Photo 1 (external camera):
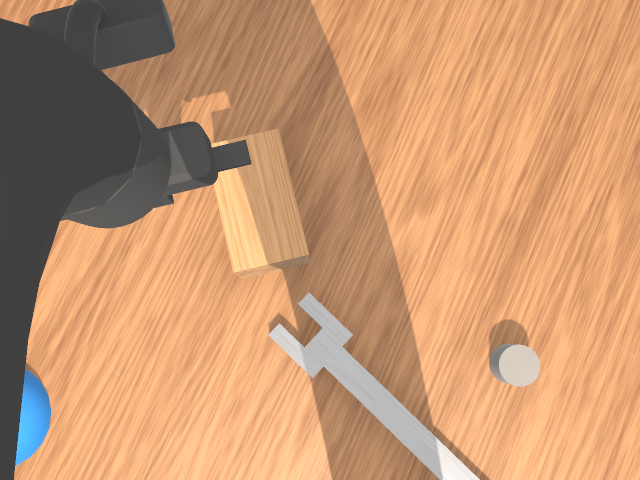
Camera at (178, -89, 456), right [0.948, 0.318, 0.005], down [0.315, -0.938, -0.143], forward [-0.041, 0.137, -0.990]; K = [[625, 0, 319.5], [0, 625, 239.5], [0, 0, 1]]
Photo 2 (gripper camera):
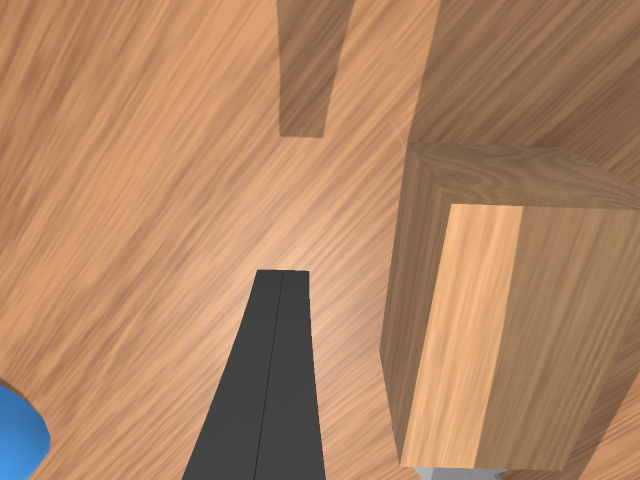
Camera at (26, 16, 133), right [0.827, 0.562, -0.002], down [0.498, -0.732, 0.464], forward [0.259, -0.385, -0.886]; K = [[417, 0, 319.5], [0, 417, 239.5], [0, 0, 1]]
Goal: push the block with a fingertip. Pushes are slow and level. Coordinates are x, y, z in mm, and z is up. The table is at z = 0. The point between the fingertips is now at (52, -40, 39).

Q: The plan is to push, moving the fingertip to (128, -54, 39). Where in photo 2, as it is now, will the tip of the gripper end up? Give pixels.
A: (458, 417)

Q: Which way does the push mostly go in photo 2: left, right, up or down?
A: right

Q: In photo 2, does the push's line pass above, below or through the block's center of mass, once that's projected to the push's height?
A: Below it

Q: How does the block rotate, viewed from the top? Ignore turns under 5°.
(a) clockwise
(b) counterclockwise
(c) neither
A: b
